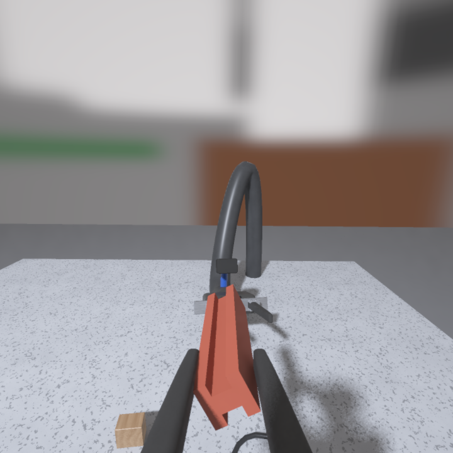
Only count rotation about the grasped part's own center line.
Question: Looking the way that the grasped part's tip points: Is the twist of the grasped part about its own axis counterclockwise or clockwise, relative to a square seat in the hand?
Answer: counterclockwise
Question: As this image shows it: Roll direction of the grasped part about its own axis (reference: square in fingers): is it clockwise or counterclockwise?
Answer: counterclockwise
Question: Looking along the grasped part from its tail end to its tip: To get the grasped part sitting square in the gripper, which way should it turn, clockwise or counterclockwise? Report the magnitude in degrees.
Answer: 26.4° clockwise
